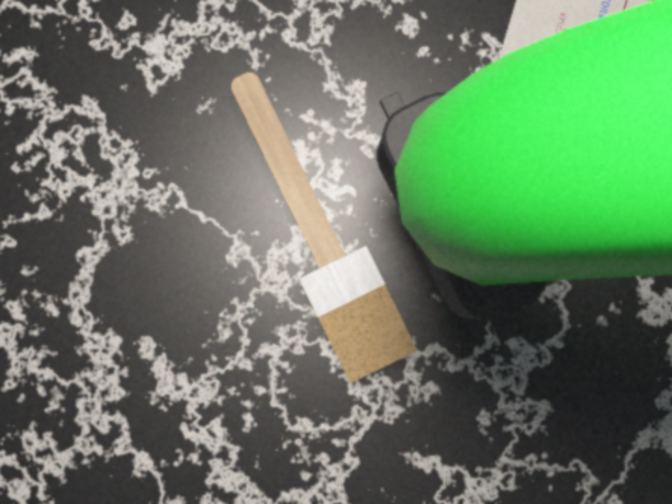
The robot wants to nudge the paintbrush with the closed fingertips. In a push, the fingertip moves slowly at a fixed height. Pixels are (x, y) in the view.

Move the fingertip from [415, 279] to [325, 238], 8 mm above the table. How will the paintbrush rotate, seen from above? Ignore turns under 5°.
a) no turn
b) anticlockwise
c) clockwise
a
